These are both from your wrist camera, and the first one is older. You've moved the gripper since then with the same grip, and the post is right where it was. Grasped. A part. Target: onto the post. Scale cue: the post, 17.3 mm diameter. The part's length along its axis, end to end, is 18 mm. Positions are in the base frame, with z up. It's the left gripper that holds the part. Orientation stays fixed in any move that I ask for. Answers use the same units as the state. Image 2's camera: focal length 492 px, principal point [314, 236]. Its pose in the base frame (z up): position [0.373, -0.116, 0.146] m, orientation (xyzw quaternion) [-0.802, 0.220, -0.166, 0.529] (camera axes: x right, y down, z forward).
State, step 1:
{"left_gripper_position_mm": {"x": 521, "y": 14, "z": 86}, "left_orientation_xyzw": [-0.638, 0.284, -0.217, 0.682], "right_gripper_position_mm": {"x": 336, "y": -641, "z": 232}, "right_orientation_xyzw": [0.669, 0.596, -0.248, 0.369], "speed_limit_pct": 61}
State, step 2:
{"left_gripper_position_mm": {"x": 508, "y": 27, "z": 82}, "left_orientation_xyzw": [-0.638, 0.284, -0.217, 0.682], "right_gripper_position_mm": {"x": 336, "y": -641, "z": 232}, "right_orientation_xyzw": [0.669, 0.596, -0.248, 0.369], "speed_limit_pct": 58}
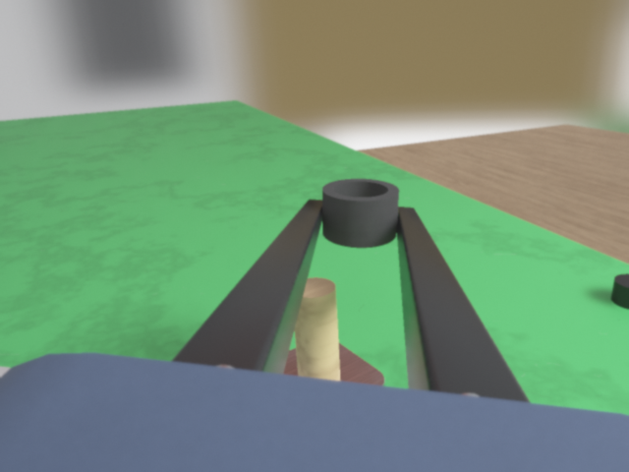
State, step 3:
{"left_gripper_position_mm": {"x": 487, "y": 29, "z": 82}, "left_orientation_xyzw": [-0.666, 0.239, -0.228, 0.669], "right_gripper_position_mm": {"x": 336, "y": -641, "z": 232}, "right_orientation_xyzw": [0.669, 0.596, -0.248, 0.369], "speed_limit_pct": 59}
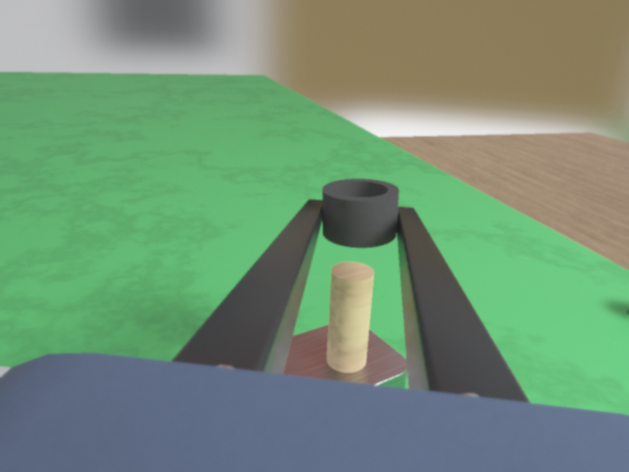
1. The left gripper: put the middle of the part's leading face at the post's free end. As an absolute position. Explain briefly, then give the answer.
Now at {"x": 487, "y": 29, "z": 82}
Move by {"x": 2, "y": 5, "z": -19}
x: 487 + 2 = 489
y: 29 + 5 = 34
z: 82 - 19 = 63
Final answer: {"x": 489, "y": 34, "z": 63}
